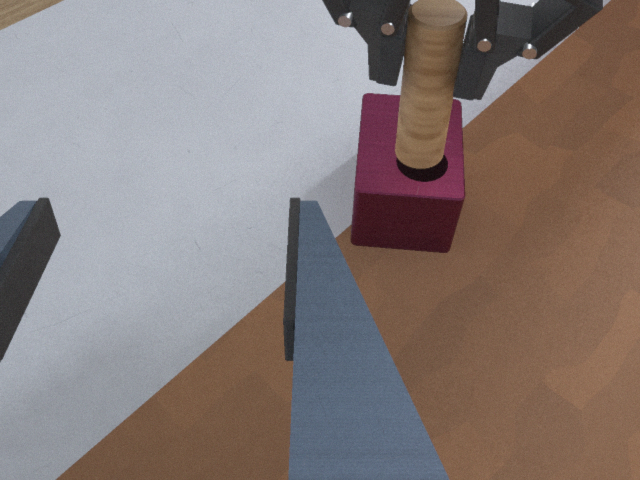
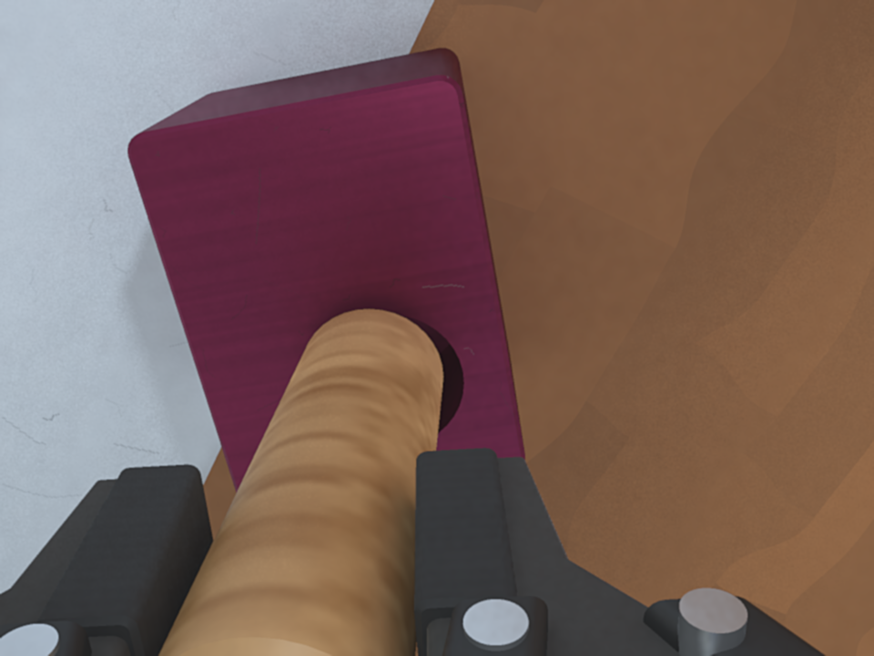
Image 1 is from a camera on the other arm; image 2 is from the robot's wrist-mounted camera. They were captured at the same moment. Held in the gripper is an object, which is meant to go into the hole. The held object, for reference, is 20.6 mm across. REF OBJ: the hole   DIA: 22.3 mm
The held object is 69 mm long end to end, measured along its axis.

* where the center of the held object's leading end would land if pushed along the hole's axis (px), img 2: (374, 366)
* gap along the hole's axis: 2.2 mm
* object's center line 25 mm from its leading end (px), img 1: (425, 108)
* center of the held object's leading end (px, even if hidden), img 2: (372, 372)
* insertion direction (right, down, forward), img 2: [0.01, -0.38, 0.92]
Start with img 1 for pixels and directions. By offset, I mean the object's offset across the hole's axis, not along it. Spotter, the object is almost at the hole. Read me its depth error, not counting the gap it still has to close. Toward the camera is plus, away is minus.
-2.9 mm
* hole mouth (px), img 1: (422, 162)
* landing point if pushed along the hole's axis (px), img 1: (418, 156)
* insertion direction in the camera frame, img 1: [0.00, 0.59, 0.81]
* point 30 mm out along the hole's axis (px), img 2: (373, 495)
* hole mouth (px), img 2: (389, 383)
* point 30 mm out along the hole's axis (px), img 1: (432, 110)
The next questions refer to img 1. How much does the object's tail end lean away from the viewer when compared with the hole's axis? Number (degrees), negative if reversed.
1
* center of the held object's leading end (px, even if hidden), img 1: (418, 153)
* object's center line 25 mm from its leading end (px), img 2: (348, 458)
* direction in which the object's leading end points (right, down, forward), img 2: [0.05, -0.37, 0.93]
